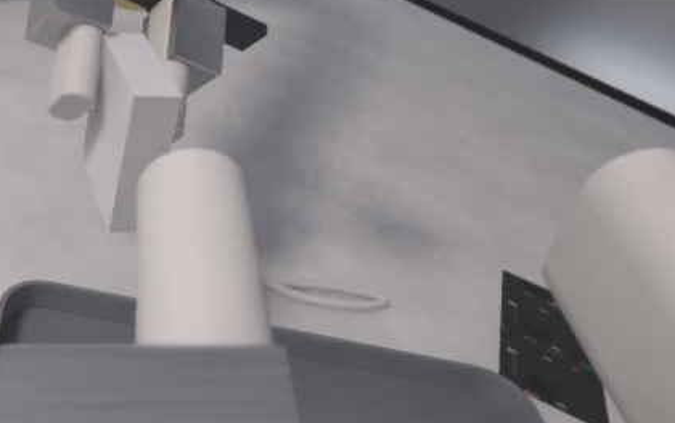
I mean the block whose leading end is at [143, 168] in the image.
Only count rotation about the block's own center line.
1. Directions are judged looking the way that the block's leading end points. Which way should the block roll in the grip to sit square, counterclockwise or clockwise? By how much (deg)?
19° counterclockwise
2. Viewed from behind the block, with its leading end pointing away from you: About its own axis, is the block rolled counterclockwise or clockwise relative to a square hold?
Clockwise
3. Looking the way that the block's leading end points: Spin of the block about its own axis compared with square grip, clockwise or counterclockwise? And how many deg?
19° clockwise
